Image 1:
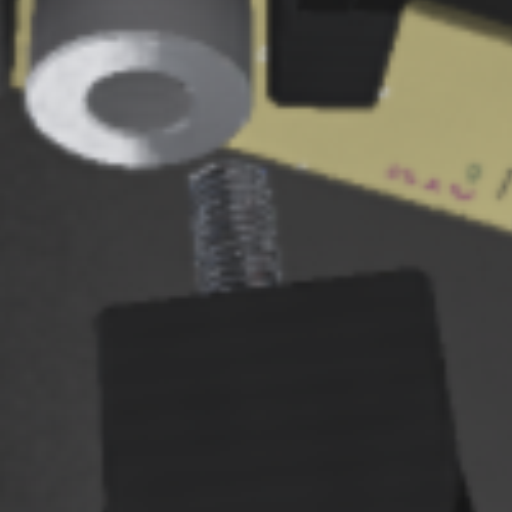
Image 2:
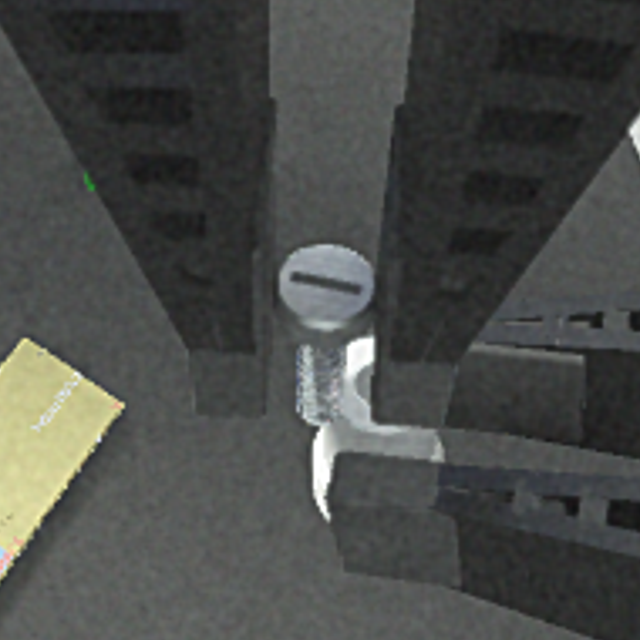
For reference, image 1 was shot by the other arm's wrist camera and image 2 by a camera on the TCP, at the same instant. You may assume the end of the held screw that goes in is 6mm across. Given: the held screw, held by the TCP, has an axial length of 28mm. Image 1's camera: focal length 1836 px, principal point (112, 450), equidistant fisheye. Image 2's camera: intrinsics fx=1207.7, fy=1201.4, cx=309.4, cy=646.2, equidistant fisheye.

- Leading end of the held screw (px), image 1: (229, 183)
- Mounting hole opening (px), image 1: (138, 105)
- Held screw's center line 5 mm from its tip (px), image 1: (235, 239)
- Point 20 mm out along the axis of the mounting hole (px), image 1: (129, 357)
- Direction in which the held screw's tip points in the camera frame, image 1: [-0.05, -0.88, 0.48]
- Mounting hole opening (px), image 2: (382, 381)
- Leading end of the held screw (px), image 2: (319, 406)
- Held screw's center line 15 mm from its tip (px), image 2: (322, 345)
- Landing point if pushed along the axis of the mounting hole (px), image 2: (319, 413)
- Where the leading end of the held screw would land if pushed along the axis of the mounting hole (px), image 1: (229, 165)
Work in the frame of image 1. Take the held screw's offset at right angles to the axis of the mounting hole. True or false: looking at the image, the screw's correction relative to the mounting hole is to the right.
False
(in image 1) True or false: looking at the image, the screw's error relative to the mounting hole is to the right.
True
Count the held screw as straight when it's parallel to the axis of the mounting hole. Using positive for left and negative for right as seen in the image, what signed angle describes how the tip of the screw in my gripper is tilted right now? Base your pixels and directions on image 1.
5°
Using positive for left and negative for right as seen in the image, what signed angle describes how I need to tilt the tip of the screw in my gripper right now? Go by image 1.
-5°
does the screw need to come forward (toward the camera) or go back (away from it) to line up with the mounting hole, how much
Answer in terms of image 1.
forward, 7.2 mm
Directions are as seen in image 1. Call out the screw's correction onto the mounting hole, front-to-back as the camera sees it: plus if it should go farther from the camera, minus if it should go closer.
-7.2 mm
